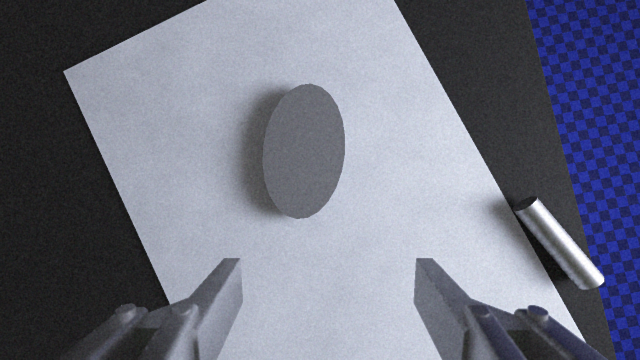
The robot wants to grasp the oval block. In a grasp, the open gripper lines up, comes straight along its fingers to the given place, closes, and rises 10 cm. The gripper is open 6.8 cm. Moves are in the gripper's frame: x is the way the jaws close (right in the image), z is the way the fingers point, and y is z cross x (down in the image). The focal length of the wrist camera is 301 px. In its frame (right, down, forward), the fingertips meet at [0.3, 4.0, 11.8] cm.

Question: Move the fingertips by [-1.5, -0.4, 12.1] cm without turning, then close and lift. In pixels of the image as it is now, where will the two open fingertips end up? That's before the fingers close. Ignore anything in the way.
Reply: [263, 196] and [349, 196]

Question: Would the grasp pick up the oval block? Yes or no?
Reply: Yes

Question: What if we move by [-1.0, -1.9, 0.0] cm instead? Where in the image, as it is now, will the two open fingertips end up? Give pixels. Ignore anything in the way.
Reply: [213, 234] and [391, 234]

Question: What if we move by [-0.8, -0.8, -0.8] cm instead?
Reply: [213, 272] and [400, 272]

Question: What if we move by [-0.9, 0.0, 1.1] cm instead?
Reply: [227, 267] and [385, 267]
